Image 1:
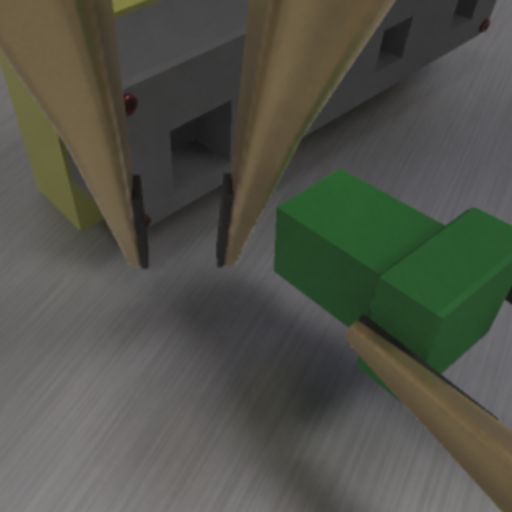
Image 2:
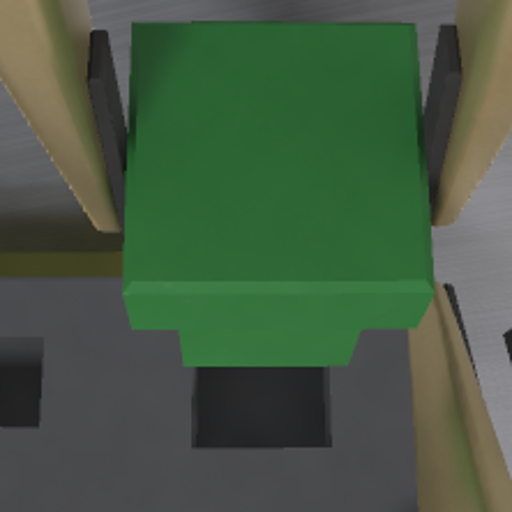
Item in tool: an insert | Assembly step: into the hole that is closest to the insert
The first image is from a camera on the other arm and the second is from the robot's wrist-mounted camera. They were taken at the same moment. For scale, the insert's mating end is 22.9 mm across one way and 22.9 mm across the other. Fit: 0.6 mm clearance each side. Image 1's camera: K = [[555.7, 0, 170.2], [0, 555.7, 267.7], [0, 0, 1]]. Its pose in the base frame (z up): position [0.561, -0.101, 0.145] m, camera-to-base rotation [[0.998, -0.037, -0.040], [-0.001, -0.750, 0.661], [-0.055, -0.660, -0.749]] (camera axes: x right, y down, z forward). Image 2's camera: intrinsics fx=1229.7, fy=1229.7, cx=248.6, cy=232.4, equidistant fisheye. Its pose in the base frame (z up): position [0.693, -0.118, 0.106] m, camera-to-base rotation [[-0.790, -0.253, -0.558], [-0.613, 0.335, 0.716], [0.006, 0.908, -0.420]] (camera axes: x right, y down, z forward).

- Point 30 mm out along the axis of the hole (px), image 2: [261, 321]
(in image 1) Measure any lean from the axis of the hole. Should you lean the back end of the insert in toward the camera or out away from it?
away
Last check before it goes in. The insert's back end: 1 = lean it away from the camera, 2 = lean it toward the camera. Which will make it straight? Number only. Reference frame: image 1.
1
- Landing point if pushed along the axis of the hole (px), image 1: [201, 148]
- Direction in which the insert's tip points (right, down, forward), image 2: [-0.02, 0.36, 0.93]
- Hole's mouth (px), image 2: [261, 381]
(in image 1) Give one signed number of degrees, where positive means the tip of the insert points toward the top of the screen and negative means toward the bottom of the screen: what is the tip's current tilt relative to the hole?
-2
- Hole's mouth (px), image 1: [202, 148]
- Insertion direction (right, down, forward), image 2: [0.01, 0.42, 0.91]
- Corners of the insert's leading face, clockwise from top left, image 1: [276, 207], [340, 168], [330, 233], [273, 271]
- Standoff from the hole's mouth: 43.6 mm
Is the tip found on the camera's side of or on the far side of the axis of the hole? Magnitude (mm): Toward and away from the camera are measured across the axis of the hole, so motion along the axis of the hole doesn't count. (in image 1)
0.4 mm to the camera's side
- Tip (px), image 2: [264, 288]
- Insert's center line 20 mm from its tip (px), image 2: [269, 238]
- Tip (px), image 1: [306, 221]
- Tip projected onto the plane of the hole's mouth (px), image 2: [263, 382]
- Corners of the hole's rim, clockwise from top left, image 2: [192, 317], [328, 316], [331, 447], [191, 448]
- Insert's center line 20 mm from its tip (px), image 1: [365, 259]
